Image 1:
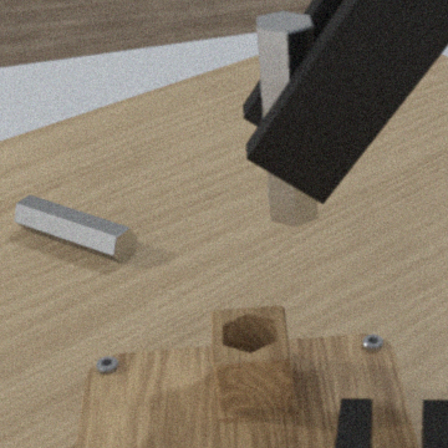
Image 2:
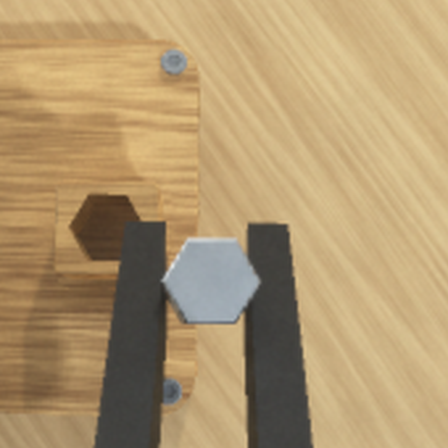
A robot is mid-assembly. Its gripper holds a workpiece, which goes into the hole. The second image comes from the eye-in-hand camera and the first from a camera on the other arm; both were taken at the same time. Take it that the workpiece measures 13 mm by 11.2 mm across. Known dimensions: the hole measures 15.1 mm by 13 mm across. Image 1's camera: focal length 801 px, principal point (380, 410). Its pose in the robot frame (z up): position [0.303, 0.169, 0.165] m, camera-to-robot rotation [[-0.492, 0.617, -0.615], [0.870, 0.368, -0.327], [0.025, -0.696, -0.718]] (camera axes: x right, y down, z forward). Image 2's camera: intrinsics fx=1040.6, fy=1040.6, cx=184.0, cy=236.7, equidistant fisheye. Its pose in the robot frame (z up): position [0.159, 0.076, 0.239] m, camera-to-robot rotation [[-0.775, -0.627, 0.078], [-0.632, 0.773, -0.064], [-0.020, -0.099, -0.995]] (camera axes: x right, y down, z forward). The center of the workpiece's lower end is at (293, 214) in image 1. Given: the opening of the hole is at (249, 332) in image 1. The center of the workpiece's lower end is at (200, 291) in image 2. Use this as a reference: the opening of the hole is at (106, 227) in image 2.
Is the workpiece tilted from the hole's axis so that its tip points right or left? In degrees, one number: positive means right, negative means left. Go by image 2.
-2.2

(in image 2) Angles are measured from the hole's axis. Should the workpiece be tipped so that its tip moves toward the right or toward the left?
Its tip should move toward the right.

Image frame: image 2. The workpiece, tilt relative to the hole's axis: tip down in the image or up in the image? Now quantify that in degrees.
Up, 0.9°

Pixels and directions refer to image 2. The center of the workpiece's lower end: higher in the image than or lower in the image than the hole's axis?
Lower

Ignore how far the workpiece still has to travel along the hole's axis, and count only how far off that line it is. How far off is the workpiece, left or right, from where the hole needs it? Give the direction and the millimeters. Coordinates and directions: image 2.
18.3 mm right

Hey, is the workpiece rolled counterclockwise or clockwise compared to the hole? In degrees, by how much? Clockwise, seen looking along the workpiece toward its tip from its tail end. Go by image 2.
0.0°

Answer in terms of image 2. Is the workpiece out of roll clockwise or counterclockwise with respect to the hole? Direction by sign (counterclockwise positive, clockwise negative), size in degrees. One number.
0.0
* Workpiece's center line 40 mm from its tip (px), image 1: (285, 41)
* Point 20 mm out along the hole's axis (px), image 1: (241, 264)
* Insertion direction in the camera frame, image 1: [-0.02, 0.70, 0.72]
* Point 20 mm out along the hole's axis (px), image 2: (96, 215)
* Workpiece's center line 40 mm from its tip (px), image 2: (210, 282)
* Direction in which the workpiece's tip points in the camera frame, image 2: [-0.02, 0.08, 1.00]
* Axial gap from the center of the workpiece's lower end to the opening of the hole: 20.5 mm
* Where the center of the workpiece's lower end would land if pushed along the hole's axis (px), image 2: (200, 296)
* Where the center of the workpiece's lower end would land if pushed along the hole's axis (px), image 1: (297, 282)

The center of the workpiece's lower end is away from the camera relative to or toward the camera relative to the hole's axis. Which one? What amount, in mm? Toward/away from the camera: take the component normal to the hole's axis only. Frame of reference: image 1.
Away, 18.6 mm

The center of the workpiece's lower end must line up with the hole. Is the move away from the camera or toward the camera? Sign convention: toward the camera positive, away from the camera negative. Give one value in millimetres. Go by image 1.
18.6
